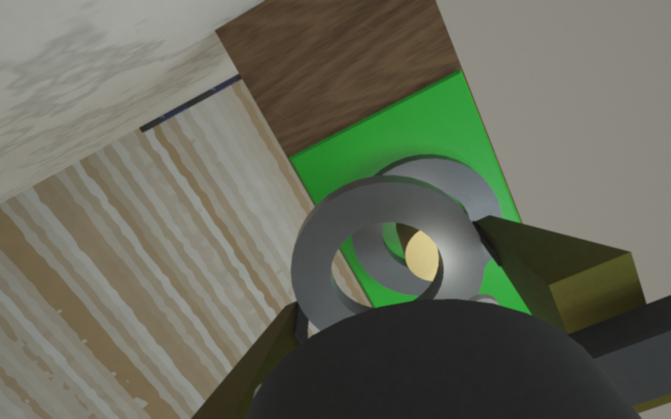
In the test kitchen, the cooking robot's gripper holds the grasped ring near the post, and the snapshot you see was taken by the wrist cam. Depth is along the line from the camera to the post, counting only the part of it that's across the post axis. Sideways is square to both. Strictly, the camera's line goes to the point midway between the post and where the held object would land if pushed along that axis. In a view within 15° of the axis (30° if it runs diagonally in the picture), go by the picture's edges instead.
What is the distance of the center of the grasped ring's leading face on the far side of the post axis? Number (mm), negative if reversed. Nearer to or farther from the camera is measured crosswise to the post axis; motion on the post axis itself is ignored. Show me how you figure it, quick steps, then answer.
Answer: Leading end at (384, 262), post at (436, 253)
Gap along the axis ≈ 11.6 mm
Pushed straight on, it lands at (381, 245)
Its miss has a component of 25.2 px to the near side
Scale that way ≈ 2.82 px/mm
Offset = 25.2 / 2.82 = 8.9 mm
So: -8.9

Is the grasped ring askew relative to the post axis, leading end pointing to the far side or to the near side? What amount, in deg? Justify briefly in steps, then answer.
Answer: If it were straight, the grasped ring would be seen about 29° from end-on
It's seen about 29° from end-on
Its back end leans 29 - 29 = 0°
So: 0°
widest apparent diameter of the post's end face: 64 px
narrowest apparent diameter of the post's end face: 55 px
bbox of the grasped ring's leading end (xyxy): [293, 175, 477, 338]
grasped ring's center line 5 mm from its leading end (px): (386, 271)
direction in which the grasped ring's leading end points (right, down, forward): [0.01, -0.36, 0.93]
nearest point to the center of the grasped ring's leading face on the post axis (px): (445, 271)
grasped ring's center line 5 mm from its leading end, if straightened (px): (386, 271)
